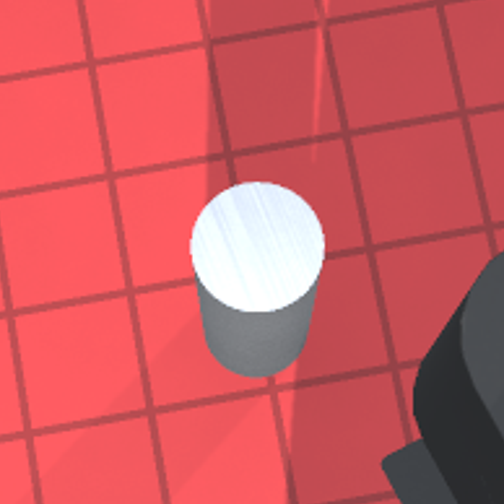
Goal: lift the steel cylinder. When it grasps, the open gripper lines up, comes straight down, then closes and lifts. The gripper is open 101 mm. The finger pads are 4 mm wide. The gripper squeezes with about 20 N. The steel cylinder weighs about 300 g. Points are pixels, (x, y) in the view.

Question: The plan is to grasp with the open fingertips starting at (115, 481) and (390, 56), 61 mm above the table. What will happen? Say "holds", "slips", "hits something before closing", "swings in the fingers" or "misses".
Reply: holds
